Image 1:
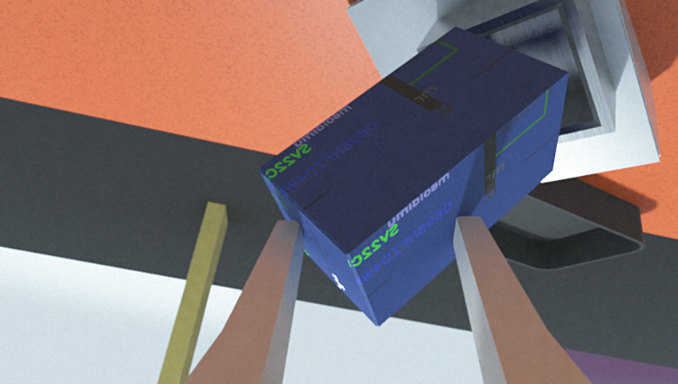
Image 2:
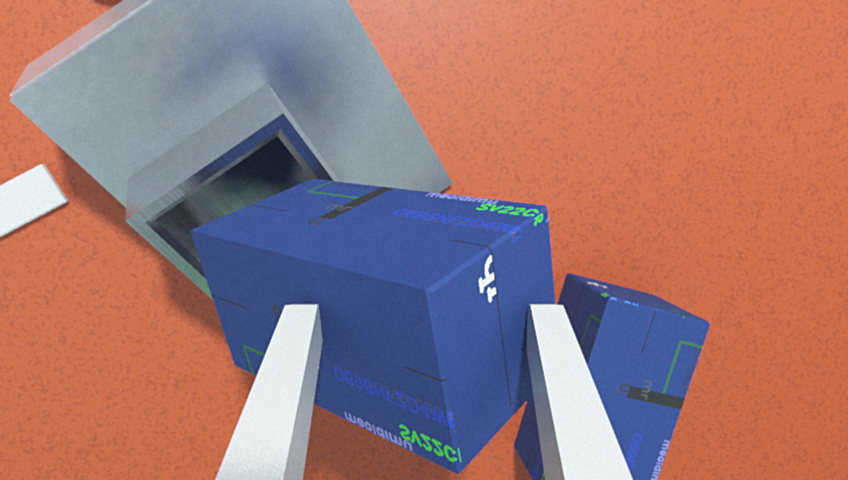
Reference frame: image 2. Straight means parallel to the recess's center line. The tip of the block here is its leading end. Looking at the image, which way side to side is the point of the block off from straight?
Left
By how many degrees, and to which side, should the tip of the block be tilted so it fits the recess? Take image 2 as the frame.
30° to the right
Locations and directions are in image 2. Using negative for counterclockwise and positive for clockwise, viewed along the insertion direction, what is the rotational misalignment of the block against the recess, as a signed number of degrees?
+26°
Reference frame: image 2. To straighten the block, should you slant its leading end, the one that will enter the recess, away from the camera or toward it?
toward
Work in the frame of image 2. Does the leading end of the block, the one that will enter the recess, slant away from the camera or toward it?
away
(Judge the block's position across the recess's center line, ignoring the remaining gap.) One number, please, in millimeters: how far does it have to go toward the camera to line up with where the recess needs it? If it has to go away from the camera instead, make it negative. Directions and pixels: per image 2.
+4.7 mm
